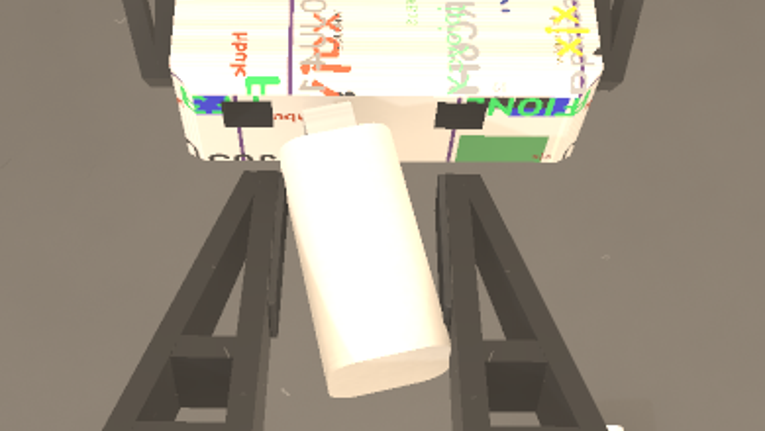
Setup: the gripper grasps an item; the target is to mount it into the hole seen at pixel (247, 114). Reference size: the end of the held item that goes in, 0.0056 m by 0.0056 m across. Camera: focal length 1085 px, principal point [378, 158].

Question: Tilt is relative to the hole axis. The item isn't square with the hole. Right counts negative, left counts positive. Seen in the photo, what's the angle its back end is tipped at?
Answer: -12°
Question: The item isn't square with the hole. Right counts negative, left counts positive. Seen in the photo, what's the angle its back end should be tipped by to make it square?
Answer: 12°
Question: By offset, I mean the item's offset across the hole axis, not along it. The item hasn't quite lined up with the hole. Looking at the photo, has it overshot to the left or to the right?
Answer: It has overshot to the right.
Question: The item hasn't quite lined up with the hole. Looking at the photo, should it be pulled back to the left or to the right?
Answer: It should be pulled back to the left.
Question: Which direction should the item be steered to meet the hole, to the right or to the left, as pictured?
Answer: It should be steered to the left.
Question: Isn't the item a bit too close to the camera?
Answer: Yes
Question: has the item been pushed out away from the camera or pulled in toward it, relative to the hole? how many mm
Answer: pulled in toward the camera, 3.6 mm
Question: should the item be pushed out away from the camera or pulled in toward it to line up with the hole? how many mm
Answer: pushed out away from the camera, 3.6 mm
